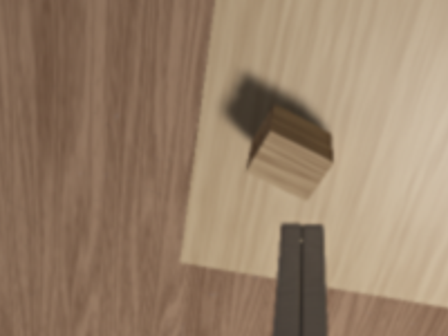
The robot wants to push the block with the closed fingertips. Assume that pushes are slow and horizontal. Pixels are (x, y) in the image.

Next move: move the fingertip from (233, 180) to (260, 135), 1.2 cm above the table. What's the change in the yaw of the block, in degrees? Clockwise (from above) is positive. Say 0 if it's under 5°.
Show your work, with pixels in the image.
In the image, it goes mostly up.
The center of mass is at (290, 151).
The push's line passes left of the center of mass.
Pushing up, left of the center of mass, turns it clockwise.
Answer: 49
